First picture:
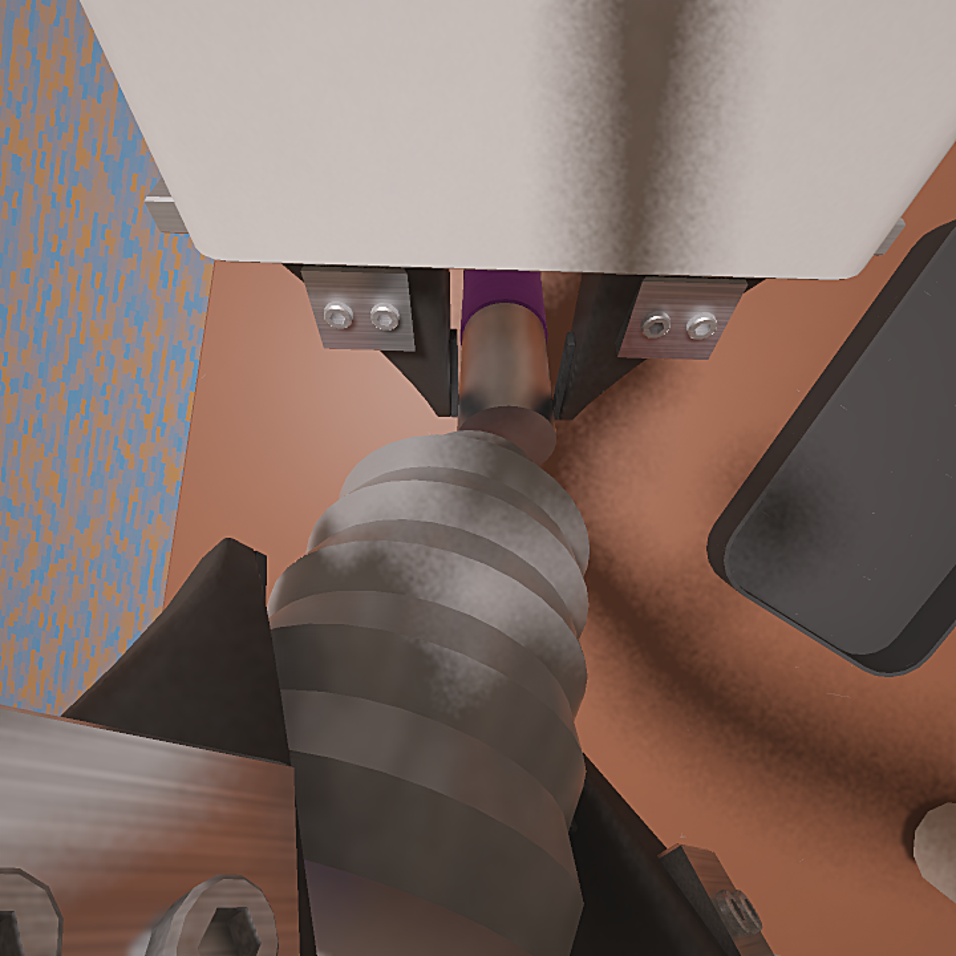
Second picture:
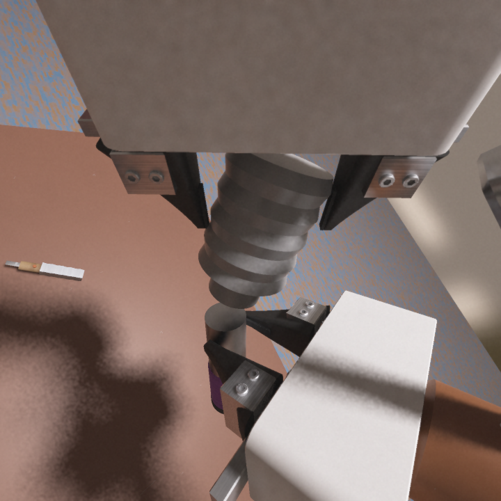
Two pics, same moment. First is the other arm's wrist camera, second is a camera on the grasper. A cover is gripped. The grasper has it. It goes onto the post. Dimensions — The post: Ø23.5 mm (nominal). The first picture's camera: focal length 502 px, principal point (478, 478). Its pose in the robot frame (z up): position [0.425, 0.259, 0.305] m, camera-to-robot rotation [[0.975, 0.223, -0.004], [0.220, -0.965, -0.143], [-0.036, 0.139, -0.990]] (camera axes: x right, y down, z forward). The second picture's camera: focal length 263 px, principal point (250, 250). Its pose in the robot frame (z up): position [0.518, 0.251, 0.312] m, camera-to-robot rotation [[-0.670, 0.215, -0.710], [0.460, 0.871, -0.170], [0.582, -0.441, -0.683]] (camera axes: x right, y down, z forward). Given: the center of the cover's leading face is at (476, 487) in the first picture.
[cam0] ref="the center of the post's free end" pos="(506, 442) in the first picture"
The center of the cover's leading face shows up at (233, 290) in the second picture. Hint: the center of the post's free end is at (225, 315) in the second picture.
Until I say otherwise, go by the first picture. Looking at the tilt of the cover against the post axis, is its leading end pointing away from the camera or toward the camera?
Away
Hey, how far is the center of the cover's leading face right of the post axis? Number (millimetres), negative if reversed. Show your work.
Leading end at (476, 487), post at (506, 442)
Gap along the axis ≈ 14.3 mm
Pushed straight on, it lands at (478, 439)
Its miss has a component of 28.0 px left
Scale that way ≈ 4.27 px/mm
Offset = 28.0 / 4.27 = 6.6 mm
Answer: -6.6
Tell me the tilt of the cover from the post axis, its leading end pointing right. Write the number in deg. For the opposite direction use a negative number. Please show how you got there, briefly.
Leading end at (476, 487)
50 mm back along its center line: (407, 705)
If it were straight, that would be at (470, 745)
The difference has a component of 57.0 px left
At about 6.9 px/mm, that's 57.0 / 6.9 = 8.3 mm
Its tail end leans asin(8.3 / 50) = 10° that way, so its leading end points right
Answer: 10
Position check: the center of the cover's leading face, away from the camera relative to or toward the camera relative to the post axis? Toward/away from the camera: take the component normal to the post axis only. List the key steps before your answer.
The first picture: leading end at (476, 487), post at (506, 442)
The second picture: leading end at (233, 290), post at (225, 315)
Let g be the gap along the axis, d the offset away from the first picture's camera, and s the offset to the right in the first picture
s ≈ -6.6 mm
In the first picture it looks 9.4 mm out along the axis: 0.73 g + 0.68 d + 0.03 s = 9.4
In the second picture it looks 5.2 mm across the axis (right is positive): -0.76 d - 0.65 s = 5.2
Solving: g = 14.3 mm, d = -1.2 mm
Answer: Toward
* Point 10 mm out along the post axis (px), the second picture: (224, 301)
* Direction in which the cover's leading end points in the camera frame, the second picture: [-0.31, 0.82, 0.48]
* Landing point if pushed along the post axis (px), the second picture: (234, 309)
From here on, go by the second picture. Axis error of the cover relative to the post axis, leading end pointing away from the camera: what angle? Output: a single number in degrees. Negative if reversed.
2
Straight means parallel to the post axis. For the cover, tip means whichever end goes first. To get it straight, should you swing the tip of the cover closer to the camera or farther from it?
closer
